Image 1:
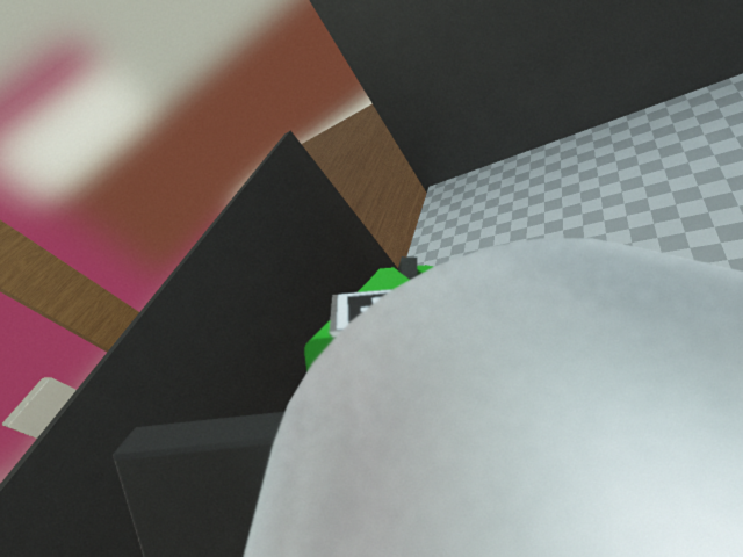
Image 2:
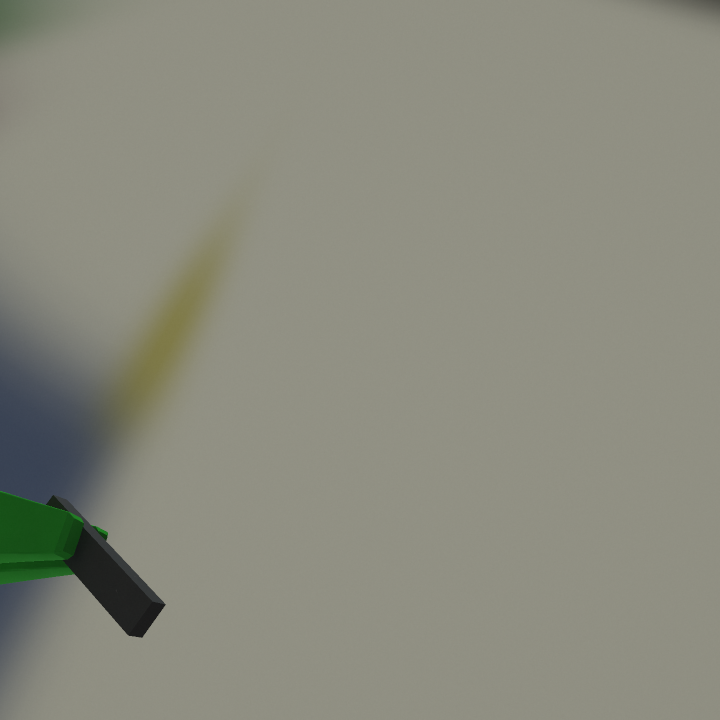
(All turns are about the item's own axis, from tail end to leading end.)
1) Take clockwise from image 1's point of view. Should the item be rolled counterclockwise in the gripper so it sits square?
Yes
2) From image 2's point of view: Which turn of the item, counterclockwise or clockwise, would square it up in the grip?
Clockwise
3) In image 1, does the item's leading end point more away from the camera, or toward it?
Away
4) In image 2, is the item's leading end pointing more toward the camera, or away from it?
Toward
